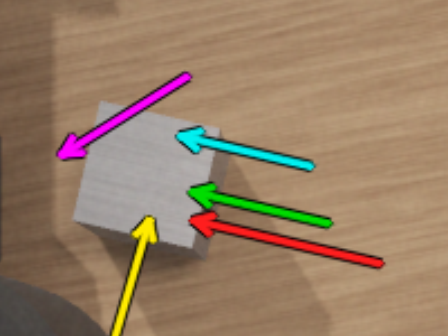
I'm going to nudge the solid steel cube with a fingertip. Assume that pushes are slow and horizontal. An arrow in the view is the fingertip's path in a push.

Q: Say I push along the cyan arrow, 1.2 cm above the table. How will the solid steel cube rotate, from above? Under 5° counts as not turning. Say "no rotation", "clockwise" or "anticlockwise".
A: anticlockwise
